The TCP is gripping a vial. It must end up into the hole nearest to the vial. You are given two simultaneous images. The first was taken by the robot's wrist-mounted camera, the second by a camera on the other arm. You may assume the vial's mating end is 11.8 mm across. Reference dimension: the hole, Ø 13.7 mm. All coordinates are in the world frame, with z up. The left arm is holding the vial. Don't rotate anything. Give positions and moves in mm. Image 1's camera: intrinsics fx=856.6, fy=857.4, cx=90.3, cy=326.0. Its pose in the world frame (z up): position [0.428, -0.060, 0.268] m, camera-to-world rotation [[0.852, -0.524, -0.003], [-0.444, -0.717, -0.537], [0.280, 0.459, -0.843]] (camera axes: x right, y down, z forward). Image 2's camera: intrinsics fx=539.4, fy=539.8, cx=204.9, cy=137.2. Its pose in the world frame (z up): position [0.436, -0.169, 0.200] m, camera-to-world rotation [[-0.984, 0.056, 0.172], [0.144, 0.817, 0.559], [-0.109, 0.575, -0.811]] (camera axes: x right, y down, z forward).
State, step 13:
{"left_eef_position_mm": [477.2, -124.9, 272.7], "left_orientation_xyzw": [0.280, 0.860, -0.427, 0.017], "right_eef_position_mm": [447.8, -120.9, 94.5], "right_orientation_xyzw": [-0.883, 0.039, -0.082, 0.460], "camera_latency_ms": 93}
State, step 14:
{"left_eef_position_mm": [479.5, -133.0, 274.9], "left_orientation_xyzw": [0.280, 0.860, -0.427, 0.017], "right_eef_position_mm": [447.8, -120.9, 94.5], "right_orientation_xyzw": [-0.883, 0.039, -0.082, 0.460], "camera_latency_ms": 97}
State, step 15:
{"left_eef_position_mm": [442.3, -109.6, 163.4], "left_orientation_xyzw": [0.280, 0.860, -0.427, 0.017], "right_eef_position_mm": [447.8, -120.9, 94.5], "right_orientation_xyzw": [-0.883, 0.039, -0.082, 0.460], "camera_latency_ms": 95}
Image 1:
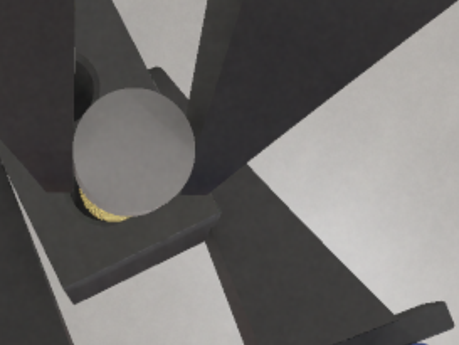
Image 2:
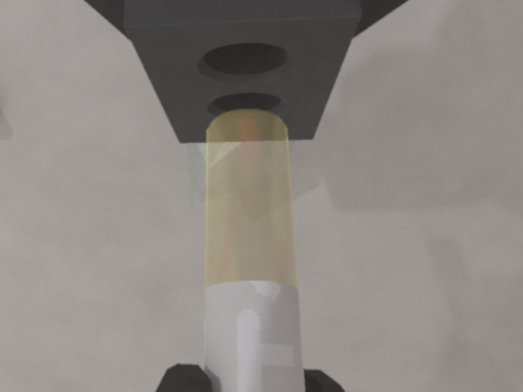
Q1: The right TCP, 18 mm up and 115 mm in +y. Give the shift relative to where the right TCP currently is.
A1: [0.0, 115.0, 18.0]
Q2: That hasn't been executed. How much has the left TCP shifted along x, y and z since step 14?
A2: [-37.2, 23.4, -111.5]
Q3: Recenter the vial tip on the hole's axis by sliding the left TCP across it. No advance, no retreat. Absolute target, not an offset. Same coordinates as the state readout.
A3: [442.5, -106.3, 160.7]
